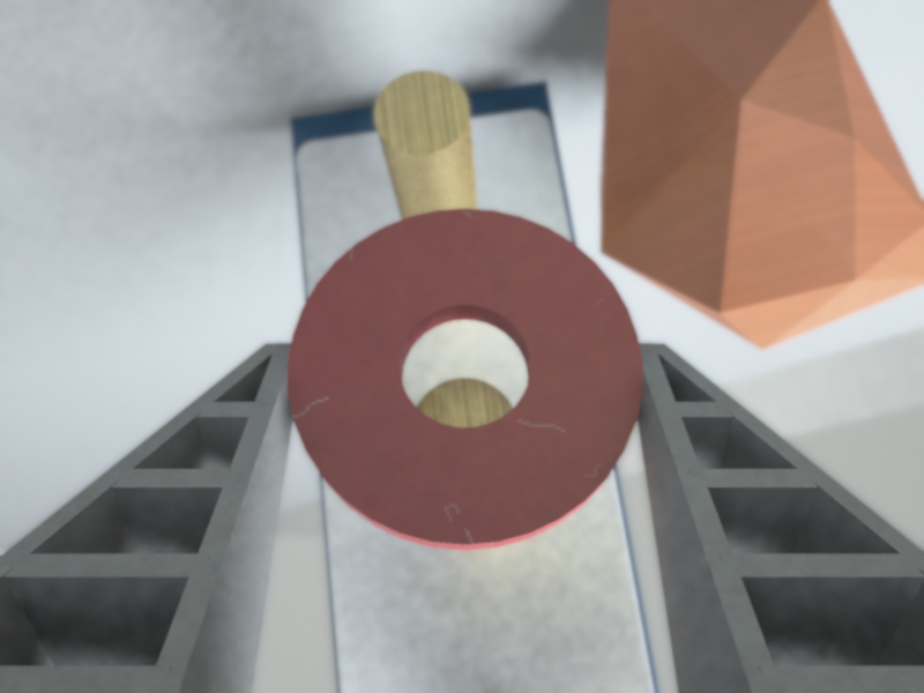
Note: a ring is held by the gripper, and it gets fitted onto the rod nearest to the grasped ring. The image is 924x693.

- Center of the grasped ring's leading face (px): (465, 377)
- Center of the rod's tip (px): (464, 429)
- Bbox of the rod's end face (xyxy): [410, 377, 518, 483]
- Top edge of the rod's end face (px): (464, 377)
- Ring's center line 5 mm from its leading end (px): (465, 364)
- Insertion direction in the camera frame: [0.05, 0.30, 0.95]
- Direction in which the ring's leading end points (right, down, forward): [0.00, 0.35, 0.94]

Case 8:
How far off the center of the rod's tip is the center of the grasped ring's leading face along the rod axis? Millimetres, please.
Hard to tell when looking along the axis: roughly 2 to 15 mm. A look from the side would settle it.
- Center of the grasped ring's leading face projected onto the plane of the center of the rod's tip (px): (468, 397)
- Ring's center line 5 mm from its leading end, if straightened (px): (463, 367)

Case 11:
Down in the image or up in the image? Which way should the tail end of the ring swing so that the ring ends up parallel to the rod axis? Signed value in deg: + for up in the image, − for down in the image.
-3

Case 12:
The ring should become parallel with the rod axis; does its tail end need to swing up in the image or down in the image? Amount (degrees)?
3° down

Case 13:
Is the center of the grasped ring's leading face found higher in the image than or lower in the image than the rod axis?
Higher

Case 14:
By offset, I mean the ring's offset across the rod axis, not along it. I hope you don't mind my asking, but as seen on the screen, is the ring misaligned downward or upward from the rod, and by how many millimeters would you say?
Upward, 4.7 mm

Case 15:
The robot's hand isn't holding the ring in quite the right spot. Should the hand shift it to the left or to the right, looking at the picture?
It should shift it to the left.

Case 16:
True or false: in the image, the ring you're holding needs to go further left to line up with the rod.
True
